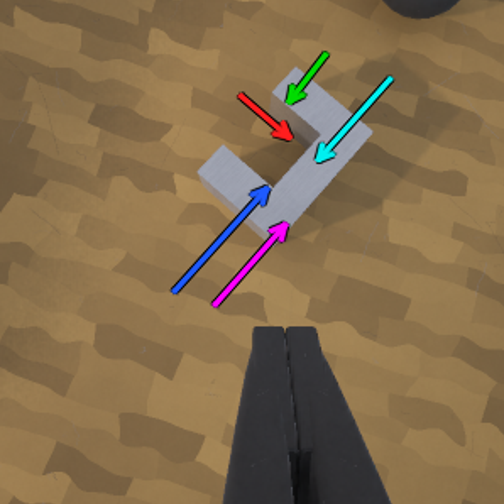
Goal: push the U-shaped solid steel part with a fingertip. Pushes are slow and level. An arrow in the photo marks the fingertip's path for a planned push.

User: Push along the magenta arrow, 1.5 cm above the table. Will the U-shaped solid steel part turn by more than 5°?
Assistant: Yes
